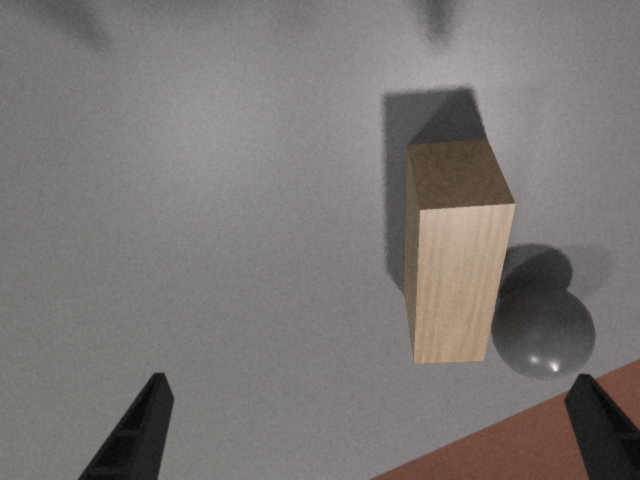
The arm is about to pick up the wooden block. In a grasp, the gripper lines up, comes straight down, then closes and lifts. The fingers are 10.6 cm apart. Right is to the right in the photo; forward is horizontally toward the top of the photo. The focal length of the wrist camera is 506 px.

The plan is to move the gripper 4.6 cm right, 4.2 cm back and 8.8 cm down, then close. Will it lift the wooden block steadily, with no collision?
Yes.
